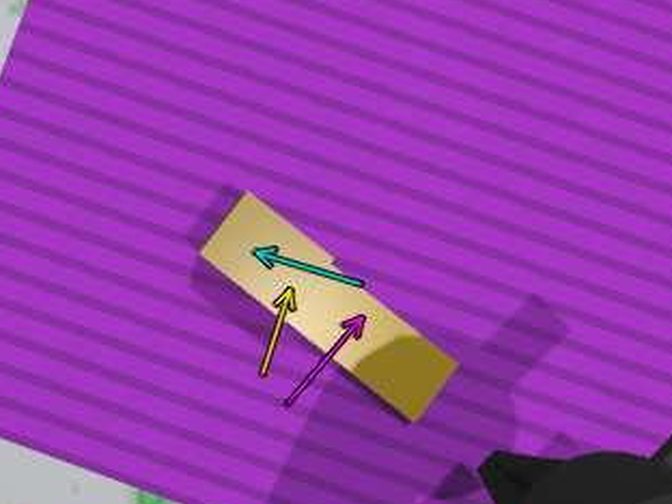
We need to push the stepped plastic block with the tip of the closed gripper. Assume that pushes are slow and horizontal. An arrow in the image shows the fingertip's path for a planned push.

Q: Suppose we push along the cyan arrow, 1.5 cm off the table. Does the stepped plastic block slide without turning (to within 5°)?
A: No.
